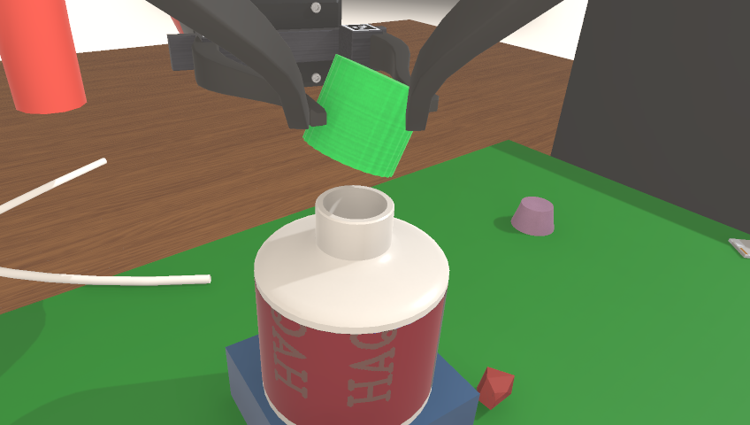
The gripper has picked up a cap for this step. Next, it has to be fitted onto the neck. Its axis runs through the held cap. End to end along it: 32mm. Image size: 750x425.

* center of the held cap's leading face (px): [348, 155]
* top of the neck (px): [355, 202]
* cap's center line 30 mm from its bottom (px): [380, 80]
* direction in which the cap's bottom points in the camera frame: [-0.40, 0.88, 0.26]
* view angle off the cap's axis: 79°
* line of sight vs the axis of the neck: 61°
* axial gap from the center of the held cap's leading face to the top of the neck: 16 mm
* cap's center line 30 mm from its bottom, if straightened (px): [350, 76]
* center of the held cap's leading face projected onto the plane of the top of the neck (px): [347, 194]
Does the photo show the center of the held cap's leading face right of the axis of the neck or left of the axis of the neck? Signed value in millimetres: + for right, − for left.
-3
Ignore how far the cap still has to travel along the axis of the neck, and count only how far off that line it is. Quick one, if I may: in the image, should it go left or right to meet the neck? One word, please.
right
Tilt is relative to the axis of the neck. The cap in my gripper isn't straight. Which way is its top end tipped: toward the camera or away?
Away from the camera.
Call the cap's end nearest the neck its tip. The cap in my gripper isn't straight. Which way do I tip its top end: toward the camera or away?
Toward the camera.
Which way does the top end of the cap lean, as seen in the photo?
Right
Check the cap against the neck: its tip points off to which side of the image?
Left
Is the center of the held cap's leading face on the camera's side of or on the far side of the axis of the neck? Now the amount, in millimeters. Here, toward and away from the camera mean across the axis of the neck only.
far side, 7 mm
